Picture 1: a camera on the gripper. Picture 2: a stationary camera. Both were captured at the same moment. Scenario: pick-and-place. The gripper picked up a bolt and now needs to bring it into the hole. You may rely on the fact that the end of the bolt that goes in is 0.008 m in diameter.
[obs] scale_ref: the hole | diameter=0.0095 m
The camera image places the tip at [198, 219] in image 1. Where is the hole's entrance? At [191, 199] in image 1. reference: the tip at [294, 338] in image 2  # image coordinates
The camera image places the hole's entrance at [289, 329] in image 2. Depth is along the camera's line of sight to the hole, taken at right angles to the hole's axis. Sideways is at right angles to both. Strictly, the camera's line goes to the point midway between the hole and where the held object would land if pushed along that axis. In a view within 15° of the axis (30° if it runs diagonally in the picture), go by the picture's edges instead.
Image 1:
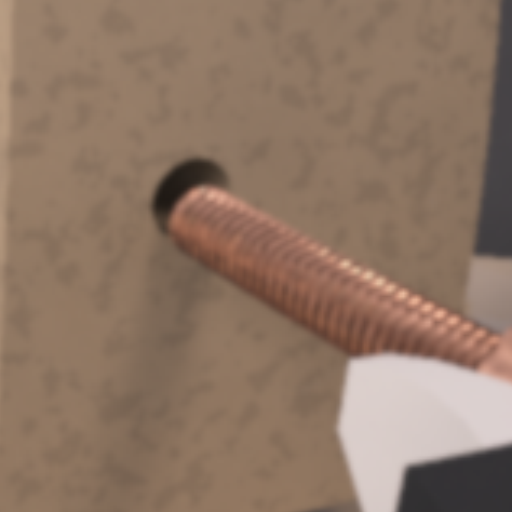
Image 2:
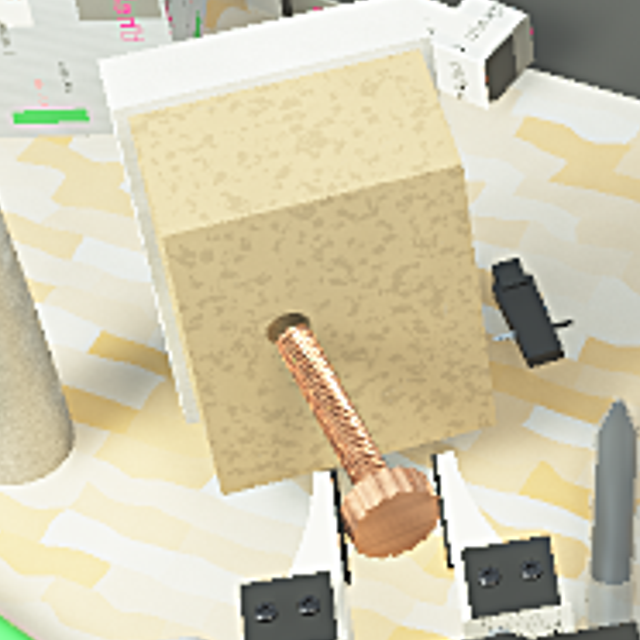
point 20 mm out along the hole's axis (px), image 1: [278, 268]
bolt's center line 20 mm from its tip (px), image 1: [313, 285]
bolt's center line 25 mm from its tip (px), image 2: [339, 421]
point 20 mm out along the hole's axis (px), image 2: [310, 399]
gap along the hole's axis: 0.9 mm
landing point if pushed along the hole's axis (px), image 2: [293, 335]
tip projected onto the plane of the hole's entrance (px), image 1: [195, 216]
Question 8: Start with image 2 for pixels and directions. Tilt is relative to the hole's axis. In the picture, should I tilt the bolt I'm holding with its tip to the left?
No
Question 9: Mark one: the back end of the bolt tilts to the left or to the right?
right
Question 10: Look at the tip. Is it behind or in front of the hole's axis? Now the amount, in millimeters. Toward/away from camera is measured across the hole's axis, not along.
2.2 mm behind
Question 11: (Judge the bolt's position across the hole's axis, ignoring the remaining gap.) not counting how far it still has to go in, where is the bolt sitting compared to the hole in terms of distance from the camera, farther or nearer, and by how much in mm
farther, 2.2 mm
